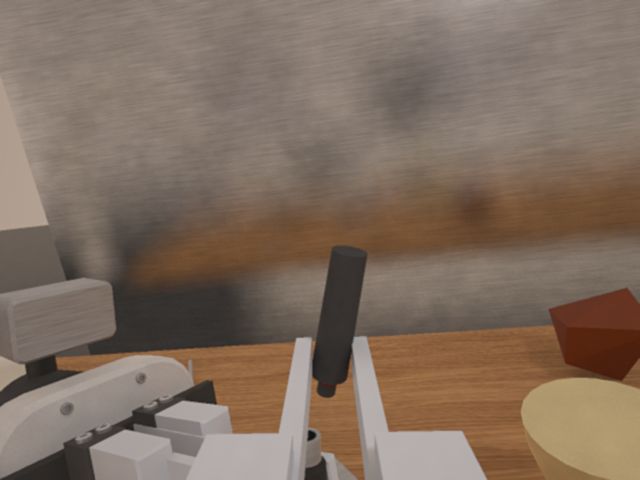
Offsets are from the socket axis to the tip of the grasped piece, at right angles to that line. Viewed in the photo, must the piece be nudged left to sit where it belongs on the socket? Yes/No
Yes
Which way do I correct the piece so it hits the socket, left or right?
left
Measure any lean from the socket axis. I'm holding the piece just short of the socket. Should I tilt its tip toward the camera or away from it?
Toward the camera.
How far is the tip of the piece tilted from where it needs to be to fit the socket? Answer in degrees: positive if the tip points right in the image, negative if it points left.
-9°
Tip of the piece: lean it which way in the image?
Right
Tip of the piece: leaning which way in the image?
Left
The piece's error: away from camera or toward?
Away from the camera.
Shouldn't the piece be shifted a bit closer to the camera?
Yes
